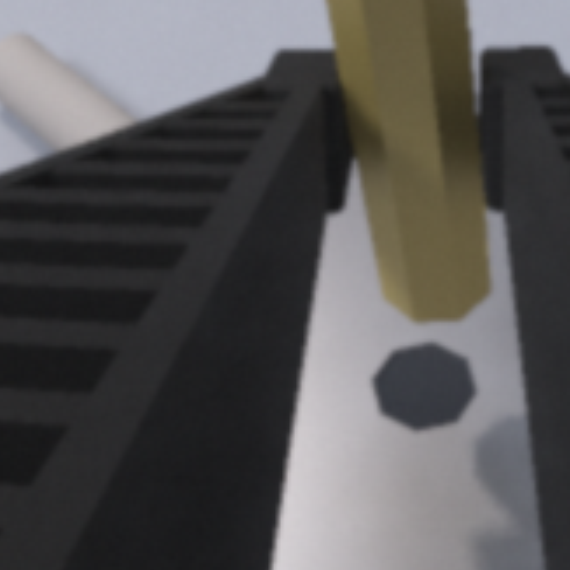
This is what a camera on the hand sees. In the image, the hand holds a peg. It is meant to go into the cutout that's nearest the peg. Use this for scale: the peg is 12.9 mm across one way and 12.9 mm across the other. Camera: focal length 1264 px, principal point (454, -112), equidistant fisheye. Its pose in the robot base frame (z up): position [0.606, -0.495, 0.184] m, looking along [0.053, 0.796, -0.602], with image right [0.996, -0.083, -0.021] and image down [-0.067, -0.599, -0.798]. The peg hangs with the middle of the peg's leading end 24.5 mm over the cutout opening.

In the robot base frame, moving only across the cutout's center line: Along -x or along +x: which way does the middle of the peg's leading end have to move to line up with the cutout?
-x

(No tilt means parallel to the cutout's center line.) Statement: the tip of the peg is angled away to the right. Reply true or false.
true

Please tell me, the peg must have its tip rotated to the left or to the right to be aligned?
To the left.

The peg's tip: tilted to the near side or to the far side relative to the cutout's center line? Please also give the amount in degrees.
0 degrees

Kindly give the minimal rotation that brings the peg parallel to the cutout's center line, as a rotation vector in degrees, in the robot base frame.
[0, 3, 0]

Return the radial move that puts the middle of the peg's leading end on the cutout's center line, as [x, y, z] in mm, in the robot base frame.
[-2.5, -0.6, 0.0]

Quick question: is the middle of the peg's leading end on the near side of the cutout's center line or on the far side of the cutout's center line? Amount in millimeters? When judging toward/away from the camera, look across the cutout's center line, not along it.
Far side, 0.6 mm

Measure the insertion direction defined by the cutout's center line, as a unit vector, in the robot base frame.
[0.00, 0.00, -1.00]

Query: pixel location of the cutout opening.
(424, 385)

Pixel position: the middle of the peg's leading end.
(436, 277)

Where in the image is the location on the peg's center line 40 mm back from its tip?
(404, 41)

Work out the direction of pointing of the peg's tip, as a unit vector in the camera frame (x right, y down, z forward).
[0.07, 0.79, 0.61]

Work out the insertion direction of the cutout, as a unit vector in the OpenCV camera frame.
[0.02, 0.80, 0.60]

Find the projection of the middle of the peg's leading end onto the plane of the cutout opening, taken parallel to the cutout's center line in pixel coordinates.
(442, 380)

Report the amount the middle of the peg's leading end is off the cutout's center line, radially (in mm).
2.6 mm
